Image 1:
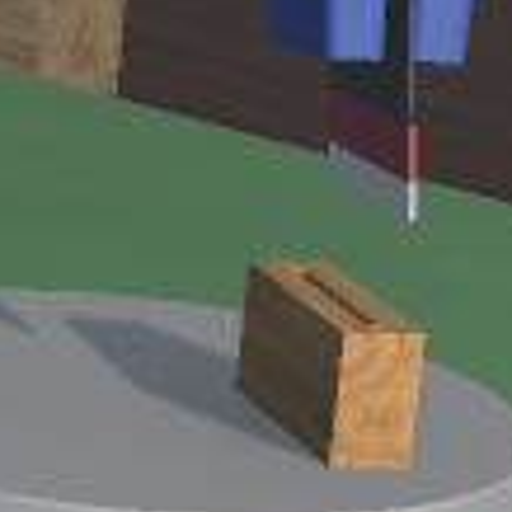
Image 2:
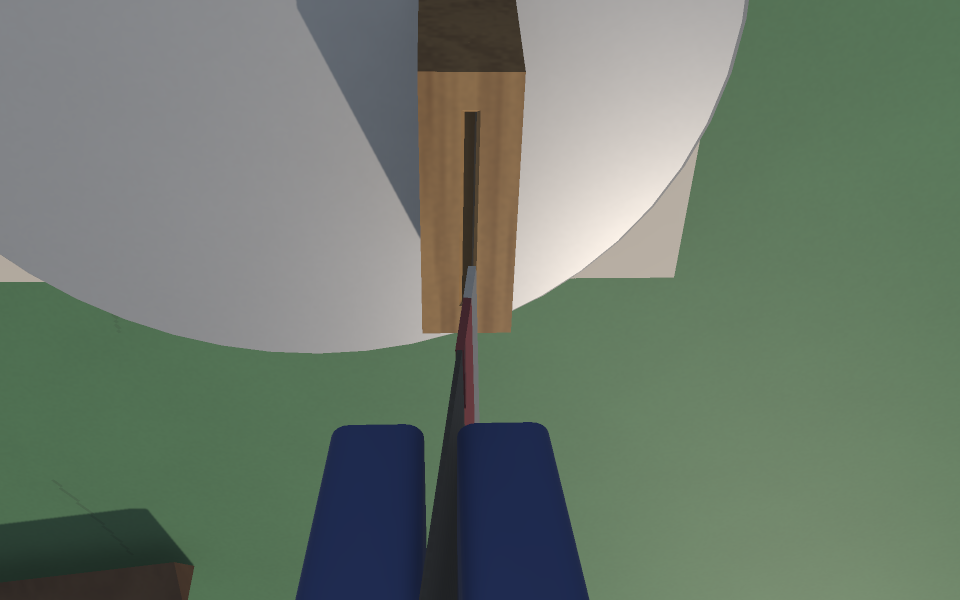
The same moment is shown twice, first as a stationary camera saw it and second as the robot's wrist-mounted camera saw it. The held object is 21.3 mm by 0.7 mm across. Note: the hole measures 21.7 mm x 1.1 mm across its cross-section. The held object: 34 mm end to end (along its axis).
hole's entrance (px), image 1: (334, 296)
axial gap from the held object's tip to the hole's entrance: 12.3 mm
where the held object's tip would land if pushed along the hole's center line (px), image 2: (470, 271)
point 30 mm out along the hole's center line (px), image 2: (481, 471)
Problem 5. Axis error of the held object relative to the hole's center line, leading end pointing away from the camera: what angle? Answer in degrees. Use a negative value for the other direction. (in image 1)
1.7
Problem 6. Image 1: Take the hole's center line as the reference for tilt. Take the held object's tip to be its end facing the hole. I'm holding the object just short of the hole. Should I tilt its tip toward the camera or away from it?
Toward the camera.
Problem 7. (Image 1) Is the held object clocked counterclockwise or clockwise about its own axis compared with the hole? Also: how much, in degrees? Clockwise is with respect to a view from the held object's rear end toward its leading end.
counterclockwise, 2.1 degrees
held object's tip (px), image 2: (474, 361)
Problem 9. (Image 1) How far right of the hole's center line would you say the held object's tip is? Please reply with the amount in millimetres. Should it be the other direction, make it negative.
2.7
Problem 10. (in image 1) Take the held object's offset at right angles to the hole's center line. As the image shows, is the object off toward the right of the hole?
Yes
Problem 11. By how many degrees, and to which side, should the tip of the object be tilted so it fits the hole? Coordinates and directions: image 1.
7.0° to the left
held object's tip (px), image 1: (372, 199)
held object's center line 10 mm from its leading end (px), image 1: (370, 105)
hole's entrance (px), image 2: (468, 215)
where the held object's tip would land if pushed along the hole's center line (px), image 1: (359, 312)
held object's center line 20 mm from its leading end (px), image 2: (449, 550)
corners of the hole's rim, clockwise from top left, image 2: (464, 113), (477, 113), (472, 303), (461, 303)
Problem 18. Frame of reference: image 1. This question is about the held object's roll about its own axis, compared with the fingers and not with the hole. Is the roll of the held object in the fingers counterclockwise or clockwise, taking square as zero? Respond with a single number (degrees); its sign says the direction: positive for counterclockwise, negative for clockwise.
1.8
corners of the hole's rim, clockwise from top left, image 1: (295, 270), (304, 270), (375, 323), (366, 323)
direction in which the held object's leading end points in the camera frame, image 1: [0.02, 0.98, 0.18]
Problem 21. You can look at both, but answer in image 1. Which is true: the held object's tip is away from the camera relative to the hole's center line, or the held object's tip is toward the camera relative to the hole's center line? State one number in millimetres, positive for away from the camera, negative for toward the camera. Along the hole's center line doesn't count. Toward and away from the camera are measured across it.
-6.1
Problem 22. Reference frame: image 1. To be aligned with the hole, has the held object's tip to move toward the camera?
no
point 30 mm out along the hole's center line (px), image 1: (366, 20)
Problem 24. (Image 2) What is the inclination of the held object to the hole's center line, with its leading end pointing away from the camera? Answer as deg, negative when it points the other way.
1.5
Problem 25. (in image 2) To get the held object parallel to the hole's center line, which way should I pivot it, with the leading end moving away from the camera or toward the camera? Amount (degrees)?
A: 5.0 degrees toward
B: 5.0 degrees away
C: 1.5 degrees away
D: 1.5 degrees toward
D
